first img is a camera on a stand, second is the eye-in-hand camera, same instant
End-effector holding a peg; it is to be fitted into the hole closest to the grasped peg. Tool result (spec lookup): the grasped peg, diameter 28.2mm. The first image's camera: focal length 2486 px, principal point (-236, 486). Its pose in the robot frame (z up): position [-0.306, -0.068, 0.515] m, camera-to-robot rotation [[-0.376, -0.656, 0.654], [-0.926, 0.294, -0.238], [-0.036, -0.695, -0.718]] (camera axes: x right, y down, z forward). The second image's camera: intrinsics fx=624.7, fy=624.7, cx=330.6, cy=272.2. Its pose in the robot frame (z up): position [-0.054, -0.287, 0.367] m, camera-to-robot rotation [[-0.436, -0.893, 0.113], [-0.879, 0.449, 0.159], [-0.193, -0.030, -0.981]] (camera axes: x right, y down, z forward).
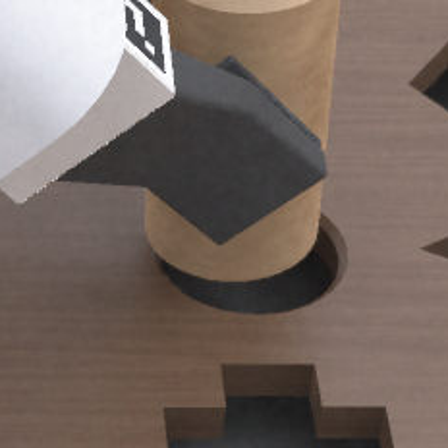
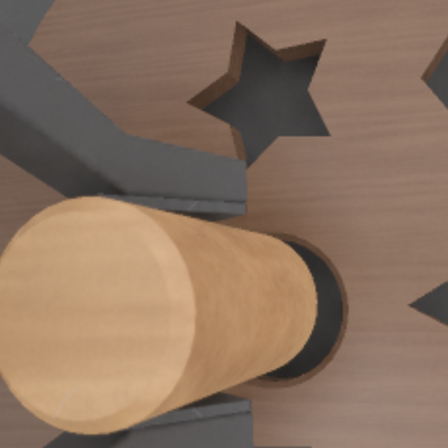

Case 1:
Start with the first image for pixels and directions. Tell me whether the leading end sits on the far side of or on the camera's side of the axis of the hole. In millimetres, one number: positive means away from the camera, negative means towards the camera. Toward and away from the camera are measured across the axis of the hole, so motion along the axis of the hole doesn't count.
1.0
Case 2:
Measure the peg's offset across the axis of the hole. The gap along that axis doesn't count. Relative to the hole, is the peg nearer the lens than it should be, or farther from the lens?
Farther
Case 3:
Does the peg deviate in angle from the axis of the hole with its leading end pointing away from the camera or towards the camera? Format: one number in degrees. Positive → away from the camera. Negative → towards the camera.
1
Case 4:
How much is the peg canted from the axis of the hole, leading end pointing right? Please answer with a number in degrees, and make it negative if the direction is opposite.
3
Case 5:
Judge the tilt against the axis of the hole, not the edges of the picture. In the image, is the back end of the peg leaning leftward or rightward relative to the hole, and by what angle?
Leftward, 3°
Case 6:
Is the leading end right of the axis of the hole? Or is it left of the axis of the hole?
left
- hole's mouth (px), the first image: (249, 249)
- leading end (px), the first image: (230, 233)
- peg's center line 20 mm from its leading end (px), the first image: (236, 138)
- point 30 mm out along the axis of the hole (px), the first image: (269, 104)
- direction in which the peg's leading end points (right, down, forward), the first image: [0.09, 0.69, 0.72]
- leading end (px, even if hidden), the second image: (252, 303)
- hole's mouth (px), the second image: (271, 310)
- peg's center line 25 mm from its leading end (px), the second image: (197, 307)
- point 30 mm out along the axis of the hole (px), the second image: (216, 315)
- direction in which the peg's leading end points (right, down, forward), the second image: [0.24, 0.02, 0.97]
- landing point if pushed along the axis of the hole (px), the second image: (256, 302)
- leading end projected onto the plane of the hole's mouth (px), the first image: (229, 243)
